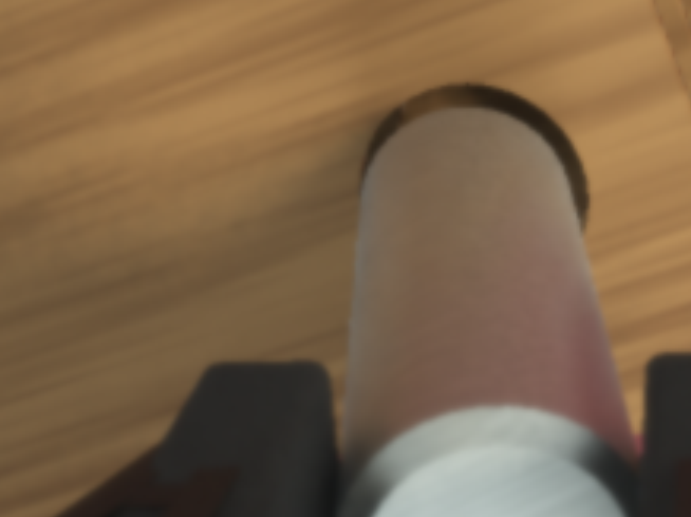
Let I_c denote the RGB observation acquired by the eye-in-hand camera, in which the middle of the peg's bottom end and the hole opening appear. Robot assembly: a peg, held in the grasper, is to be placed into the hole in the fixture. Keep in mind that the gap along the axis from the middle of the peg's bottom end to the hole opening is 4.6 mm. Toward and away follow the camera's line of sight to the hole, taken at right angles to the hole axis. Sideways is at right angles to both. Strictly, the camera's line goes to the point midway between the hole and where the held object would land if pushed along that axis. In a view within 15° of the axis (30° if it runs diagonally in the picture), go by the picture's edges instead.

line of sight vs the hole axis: 21°
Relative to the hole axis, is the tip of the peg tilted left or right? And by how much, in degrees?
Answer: left, 10°
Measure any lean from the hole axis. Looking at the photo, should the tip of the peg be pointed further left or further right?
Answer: It should be pointed further right.
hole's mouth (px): (473, 197)
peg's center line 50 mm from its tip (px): (485, 424)
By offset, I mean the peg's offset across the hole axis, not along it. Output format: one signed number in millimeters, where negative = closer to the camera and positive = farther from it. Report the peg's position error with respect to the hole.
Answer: -0.8
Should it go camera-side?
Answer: No.
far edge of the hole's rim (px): (422, 290)
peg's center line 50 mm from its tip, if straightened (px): (345, 422)
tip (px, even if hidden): (466, 203)
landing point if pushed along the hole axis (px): (474, 189)
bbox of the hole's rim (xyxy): [358, 83, 589, 305]
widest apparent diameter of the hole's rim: 235 px
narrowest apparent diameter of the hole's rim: 216 px
